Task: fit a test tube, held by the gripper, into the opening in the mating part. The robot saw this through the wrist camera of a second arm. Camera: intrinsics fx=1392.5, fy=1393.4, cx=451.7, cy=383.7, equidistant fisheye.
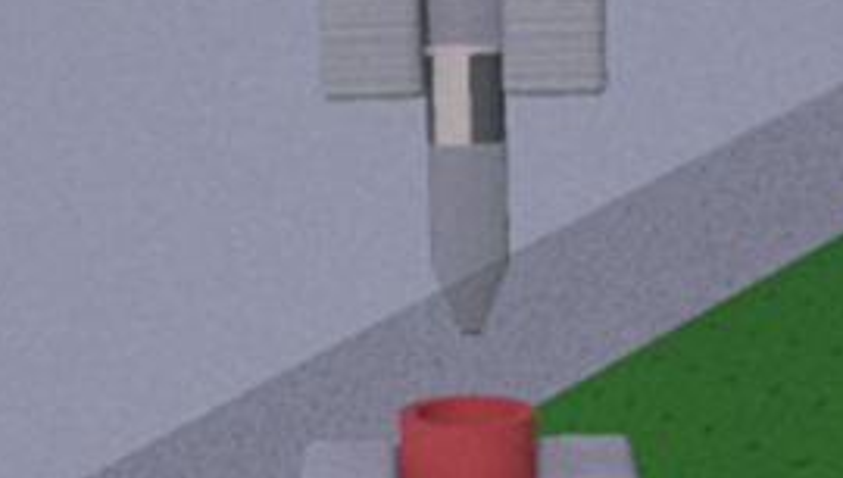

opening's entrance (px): [466, 411]
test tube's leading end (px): [471, 332]
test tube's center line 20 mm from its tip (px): [468, 185]
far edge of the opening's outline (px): [466, 398]
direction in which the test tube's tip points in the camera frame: [0.03, 0.97, 0.22]
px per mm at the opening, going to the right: 7.4
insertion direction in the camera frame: [0.03, 0.97, 0.24]
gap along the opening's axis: 9.9 mm
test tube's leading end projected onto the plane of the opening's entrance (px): [473, 403]
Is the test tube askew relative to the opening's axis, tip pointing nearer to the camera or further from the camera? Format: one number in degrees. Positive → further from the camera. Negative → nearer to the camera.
-1
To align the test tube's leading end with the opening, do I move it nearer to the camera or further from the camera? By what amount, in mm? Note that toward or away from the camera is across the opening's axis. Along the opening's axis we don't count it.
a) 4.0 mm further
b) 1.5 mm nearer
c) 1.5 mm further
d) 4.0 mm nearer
d
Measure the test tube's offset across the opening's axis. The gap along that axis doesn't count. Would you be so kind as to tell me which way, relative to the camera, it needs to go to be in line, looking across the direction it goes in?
Toward the camera
